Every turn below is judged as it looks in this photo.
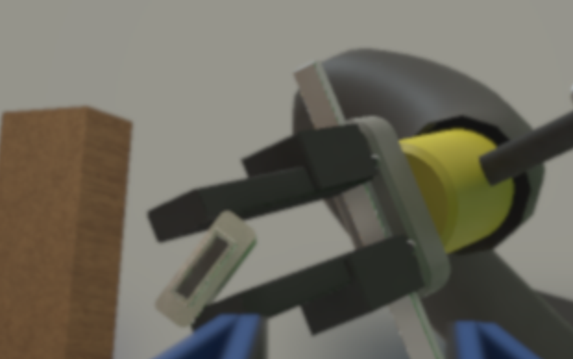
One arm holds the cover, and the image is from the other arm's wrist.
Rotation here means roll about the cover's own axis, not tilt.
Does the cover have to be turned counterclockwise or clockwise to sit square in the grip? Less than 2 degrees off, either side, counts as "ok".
clockwise
